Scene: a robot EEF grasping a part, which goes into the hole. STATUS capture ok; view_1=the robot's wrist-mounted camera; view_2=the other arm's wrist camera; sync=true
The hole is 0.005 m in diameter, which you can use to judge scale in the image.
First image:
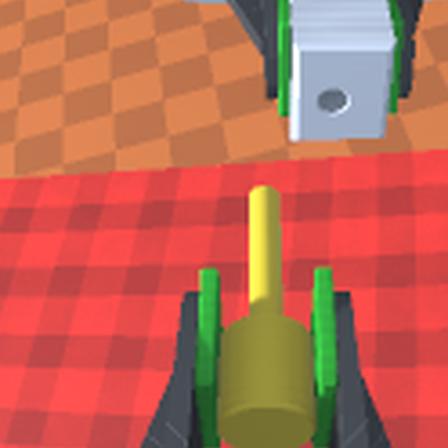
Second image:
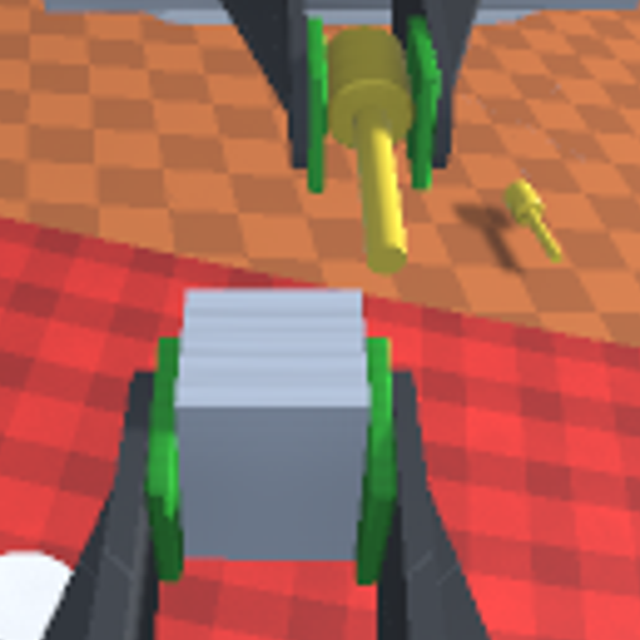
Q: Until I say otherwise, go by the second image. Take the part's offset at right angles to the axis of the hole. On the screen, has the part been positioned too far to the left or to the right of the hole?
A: It has been positioned too far to the right.
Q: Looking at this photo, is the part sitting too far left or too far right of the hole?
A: It's sitting too far right.
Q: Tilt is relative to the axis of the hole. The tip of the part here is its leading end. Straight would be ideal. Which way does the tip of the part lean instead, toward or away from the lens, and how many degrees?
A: Away from the lens, 5°
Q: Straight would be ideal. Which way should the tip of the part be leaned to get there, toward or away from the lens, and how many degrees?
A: Toward the lens, 5°
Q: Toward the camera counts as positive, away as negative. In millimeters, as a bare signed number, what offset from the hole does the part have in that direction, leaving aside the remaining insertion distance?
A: -2.3
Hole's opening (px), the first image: (332, 102)
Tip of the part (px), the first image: (264, 197)
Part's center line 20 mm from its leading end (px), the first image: (265, 302)
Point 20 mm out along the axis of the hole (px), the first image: (341, 195)
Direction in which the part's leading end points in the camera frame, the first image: [0.06, -0.63, 0.78]
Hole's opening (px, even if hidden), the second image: (287, 371)
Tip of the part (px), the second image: (386, 260)
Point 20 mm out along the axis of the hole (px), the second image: (286, 246)
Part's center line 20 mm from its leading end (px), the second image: (373, 148)
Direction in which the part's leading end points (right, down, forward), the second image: [-0.09, 0.62, -0.78]
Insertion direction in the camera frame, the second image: [-0.10, 0.54, -0.83]
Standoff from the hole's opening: 19.1 mm
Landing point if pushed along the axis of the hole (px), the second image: (400, 380)
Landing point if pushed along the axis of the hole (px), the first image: (263, 108)
